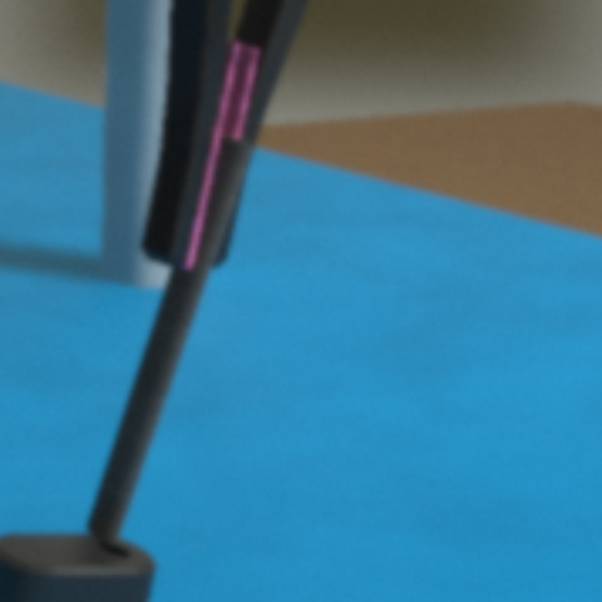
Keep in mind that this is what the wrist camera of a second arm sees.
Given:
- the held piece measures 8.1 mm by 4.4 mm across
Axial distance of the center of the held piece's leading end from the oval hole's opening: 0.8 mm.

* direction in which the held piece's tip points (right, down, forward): [-0.30, 0.87, 0.39]

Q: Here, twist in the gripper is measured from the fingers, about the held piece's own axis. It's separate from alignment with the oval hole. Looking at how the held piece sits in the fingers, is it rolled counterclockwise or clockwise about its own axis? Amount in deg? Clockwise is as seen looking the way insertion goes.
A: Unclear from this view: somewhere between 33.0° clockwise and 6.0° counterclockwise. I'd look again from closer, or from another side.

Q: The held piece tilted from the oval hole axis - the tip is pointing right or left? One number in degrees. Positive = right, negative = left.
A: -6.6

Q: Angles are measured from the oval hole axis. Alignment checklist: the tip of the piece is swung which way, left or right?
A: left
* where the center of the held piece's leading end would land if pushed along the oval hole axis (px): x=100, y=538
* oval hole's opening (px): x=114, y=549

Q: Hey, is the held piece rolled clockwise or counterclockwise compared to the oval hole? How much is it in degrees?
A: Can't tell exactly from this view: probably between 13.0° counterclockwise and 52.0° counterclockwise. I'd look again from closer, or from another side.
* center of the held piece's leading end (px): x=101, y=534
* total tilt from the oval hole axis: 7.7°
